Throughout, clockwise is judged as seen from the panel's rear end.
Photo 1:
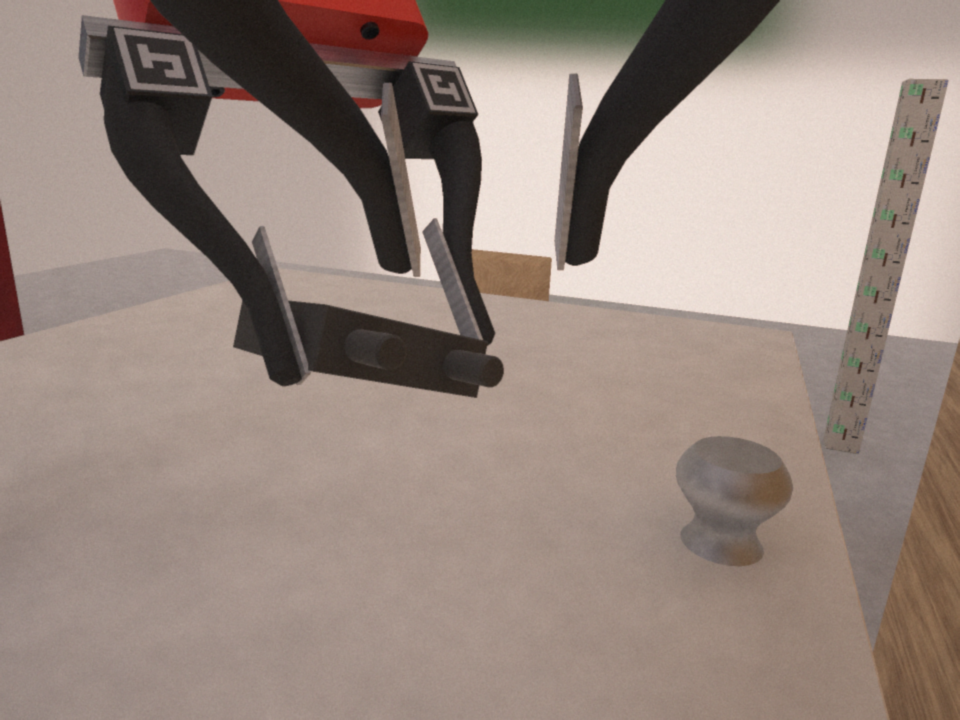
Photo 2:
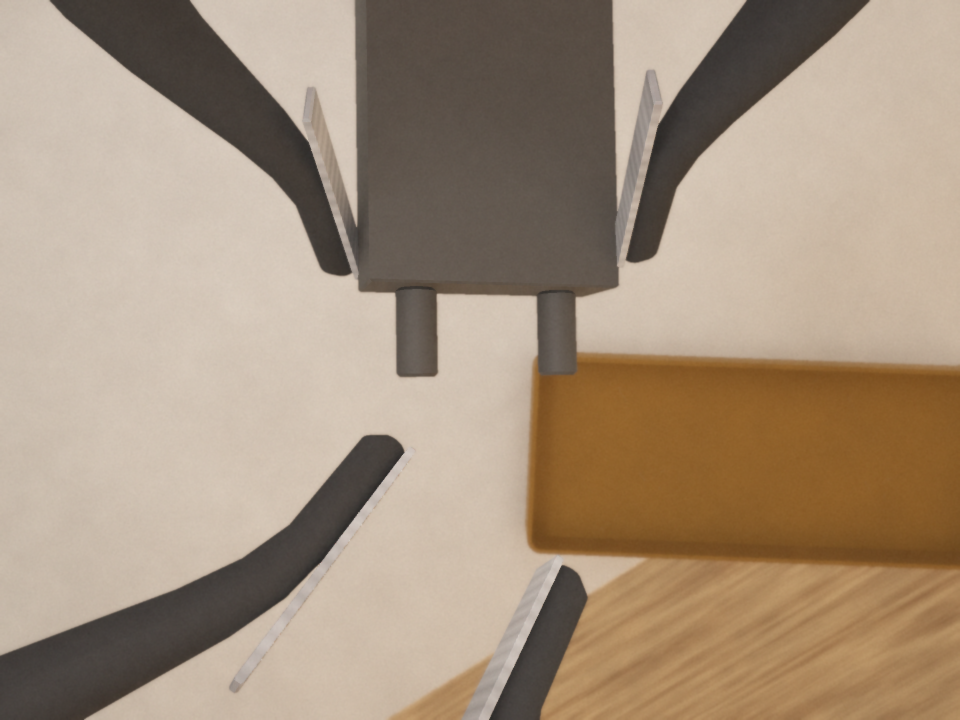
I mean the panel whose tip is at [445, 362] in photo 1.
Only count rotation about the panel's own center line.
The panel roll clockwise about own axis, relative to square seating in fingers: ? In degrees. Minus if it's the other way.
-18
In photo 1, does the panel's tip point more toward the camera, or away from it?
toward
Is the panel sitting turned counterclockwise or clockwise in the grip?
counterclockwise
